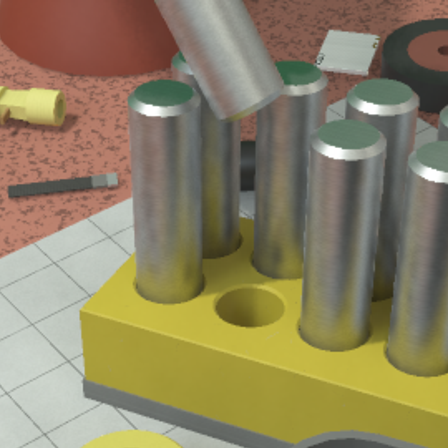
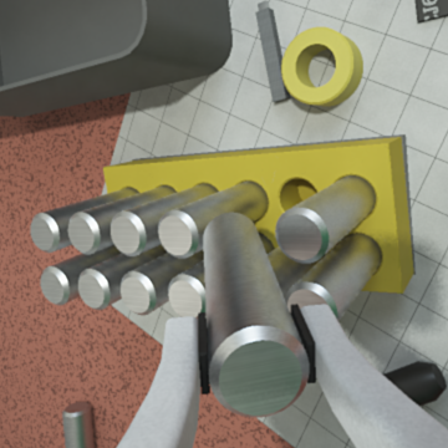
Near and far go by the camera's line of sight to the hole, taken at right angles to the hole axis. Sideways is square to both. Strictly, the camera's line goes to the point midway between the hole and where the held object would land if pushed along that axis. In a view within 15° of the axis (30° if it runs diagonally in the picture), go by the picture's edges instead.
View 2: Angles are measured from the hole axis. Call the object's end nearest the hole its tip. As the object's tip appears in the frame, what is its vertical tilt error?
Tip tilted up

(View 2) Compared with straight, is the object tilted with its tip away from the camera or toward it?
It's tilted with its tip away from the camera.
